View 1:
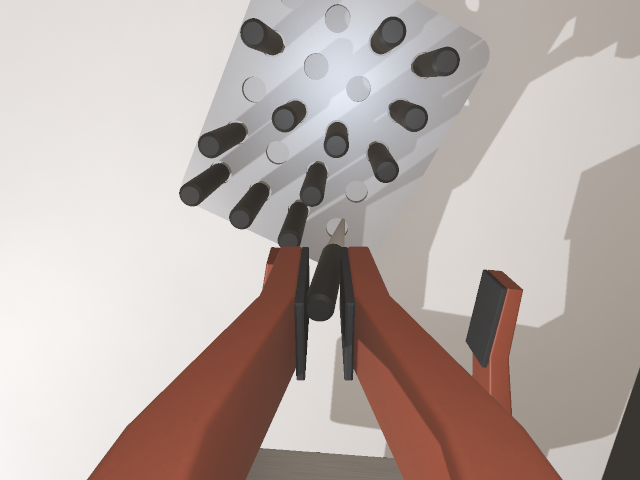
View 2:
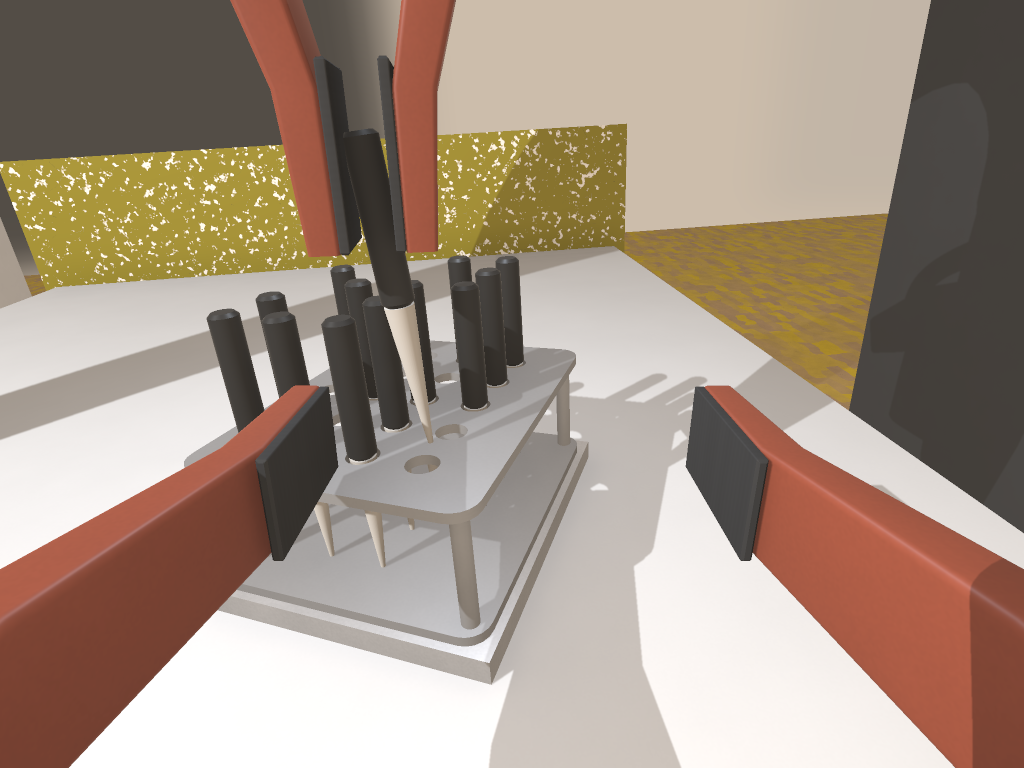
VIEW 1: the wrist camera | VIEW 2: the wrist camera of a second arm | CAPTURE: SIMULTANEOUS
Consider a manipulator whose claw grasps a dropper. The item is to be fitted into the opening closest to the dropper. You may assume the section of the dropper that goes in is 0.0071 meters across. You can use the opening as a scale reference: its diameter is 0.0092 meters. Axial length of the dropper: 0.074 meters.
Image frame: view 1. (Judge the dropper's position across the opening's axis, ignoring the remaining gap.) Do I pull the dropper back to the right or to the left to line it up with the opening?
left
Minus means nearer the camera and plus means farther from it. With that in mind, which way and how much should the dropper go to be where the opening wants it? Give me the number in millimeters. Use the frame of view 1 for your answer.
+5 mm
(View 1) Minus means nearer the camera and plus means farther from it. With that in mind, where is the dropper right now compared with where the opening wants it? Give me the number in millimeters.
-5 mm
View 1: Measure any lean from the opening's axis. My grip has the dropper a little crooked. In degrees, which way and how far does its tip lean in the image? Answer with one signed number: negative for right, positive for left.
-5°
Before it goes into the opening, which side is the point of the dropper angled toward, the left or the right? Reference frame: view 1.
It's angled toward the right.
